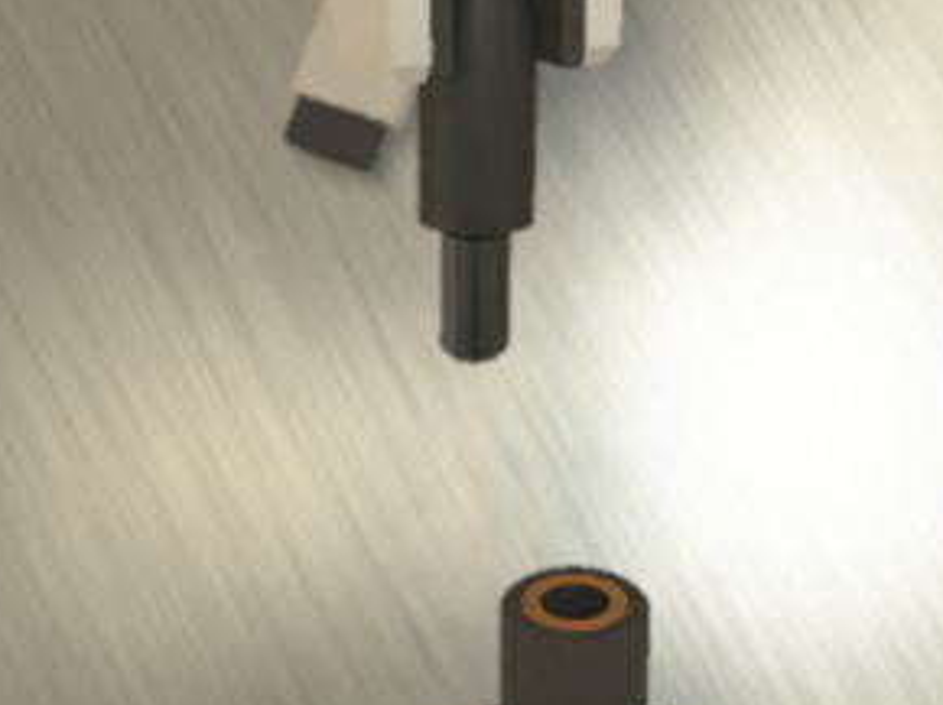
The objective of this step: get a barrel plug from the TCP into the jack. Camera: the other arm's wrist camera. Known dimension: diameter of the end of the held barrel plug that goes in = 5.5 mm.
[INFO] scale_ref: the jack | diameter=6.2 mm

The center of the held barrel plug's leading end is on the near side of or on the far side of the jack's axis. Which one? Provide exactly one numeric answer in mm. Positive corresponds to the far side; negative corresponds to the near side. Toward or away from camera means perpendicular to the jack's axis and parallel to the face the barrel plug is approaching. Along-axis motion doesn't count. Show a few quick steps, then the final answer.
Leading end at (474, 354), jack at (575, 601)
Gap along the axis ≈ 23.8 mm
Pushed straight in, it lands at (476, 620)
Its miss has a component of 18.3 px to the near side
Scale that way ≈ 6.3 px/mm
Offset = 18.3 / 6.3 = 2.9 mm
=> -2.9
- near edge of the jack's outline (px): (576, 621)
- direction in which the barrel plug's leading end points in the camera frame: [-0.03, 0.96, 0.28]
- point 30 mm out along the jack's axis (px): (580, 270)
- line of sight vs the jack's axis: 59 deg
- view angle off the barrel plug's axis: 70 deg
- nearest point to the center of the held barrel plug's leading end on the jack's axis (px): (579, 342)
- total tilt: 1 deg
